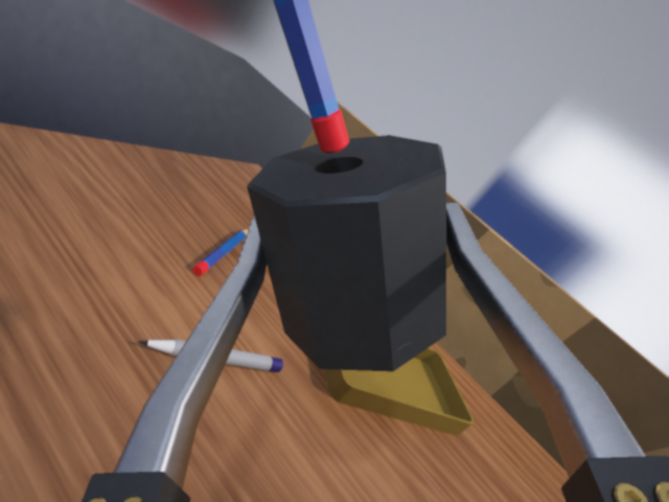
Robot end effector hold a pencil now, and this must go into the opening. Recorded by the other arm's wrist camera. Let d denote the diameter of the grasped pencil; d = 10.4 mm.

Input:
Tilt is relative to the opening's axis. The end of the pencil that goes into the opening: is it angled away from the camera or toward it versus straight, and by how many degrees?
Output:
Away from the camera, 5°
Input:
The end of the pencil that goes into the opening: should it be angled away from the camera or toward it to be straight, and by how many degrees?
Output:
Toward the camera, 5°
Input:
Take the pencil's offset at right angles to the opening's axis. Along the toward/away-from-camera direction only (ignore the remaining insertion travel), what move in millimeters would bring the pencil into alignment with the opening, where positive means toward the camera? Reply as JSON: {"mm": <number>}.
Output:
{"mm": -2}
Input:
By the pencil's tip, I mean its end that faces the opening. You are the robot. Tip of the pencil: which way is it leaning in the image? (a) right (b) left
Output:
a
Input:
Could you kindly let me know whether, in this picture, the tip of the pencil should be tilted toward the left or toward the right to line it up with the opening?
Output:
The tip should be tilted toward the left.
